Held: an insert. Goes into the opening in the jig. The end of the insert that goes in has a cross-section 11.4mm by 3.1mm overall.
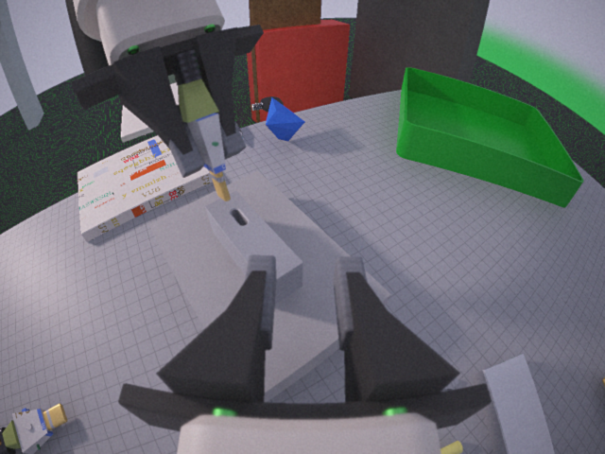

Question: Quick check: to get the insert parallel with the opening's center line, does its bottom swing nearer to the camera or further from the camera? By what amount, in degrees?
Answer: Further, 17 degrees
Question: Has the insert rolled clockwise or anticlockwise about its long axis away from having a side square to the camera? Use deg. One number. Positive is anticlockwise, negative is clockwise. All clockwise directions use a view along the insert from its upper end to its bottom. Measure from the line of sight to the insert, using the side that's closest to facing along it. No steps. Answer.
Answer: 16
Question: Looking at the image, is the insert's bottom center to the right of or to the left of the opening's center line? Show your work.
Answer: Bottom at (224, 197), opening at (239, 216)
Gap along the axis ≈ 11.9 mm
Pushed straight in, it lands at (228, 214)
Its miss has a component of 10.0 px to the left
Scale that way ≈ 2.04 px/mm
Offset = 10.0 / 2.04 = 4.9 mm
So: Left
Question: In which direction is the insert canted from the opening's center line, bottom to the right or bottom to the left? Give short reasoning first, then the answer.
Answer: Bottom at (224, 197)
50 mm back along its center line: (191, 91)
If it were straight, that would be at (204, 97)
The difference has a component of 12.7 px to the left
At about 2.6 px/mm, that's 12.7 / 2.6 = 4.9 mm
Its upper end leans asin(4.9 / 50) = 6° that way, so its bottom points to the right
So: Right
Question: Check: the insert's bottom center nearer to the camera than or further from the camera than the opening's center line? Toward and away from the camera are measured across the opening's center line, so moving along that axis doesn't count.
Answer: Further
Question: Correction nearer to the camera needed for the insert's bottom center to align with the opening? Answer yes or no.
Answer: Yes
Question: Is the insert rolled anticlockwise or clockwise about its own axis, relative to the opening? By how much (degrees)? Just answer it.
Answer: 0 degrees
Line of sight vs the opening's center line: 44 degrees
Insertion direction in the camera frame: [-0.02, 0.66, 0.76]
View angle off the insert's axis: 65 degrees
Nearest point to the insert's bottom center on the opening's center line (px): (235, 198)
